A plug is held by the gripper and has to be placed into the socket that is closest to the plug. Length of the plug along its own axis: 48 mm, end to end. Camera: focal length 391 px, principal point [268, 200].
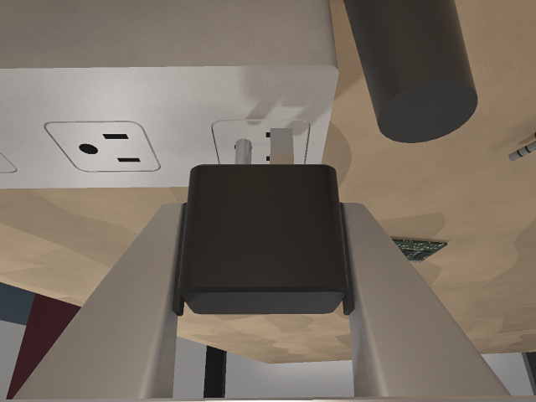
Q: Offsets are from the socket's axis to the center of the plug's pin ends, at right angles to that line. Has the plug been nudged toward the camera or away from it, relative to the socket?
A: Toward it

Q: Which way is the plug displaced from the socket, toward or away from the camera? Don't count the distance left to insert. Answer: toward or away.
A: toward
